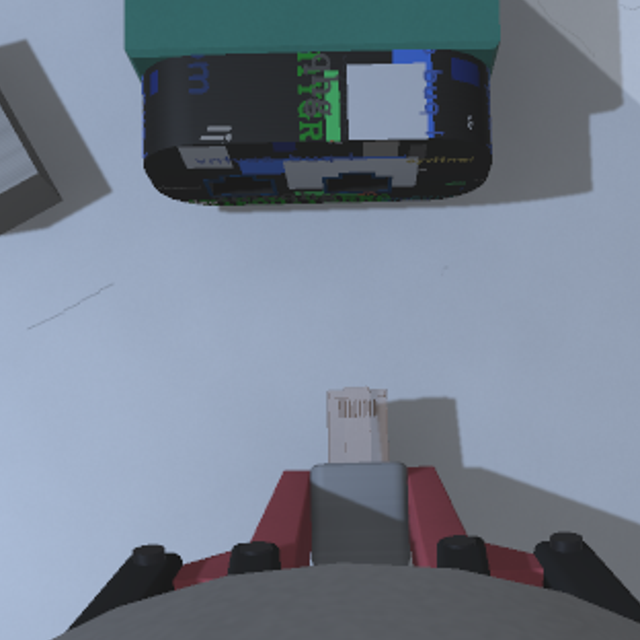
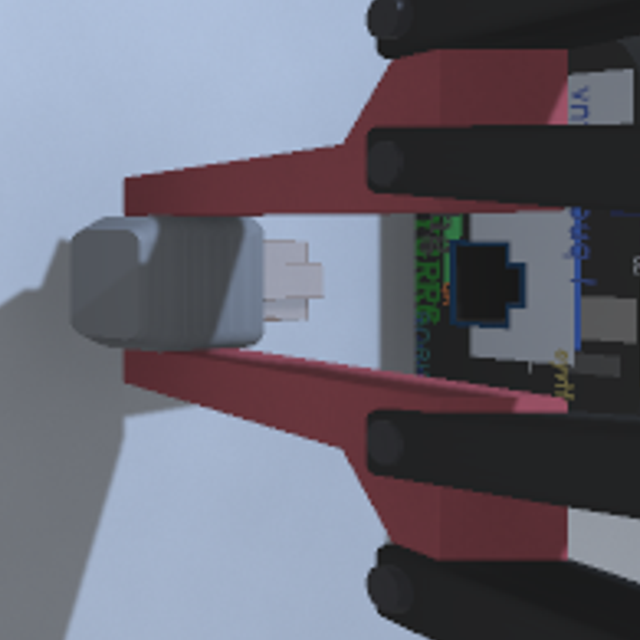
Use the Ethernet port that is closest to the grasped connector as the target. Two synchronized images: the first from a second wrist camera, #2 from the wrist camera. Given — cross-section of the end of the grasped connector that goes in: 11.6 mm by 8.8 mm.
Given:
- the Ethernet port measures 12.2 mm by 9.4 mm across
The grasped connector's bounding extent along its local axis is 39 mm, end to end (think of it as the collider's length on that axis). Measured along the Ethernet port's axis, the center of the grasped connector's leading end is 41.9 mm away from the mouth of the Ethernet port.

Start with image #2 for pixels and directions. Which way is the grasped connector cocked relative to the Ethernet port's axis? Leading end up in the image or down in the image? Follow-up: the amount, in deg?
0 degrees
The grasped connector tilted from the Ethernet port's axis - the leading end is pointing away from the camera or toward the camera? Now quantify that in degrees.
away, 6 degrees
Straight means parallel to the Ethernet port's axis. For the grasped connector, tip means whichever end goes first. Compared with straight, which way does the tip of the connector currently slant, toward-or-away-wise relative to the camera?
Away from the camera
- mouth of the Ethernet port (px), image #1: [357, 184]
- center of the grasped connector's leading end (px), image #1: [356, 393]
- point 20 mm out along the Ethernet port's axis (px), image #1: [360, 283]
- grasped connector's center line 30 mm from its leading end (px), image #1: [360, 545]
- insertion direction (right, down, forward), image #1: [-0.03, -1.00, 0.06]
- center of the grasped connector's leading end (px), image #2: [285, 279]
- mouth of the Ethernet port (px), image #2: [479, 283]
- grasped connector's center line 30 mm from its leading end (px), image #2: [150, 282]
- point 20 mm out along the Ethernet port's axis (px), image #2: [391, 285]
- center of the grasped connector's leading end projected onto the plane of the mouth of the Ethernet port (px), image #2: [478, 275]
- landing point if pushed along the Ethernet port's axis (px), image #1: [350, 185]
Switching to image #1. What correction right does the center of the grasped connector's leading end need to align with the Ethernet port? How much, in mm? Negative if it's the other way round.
1
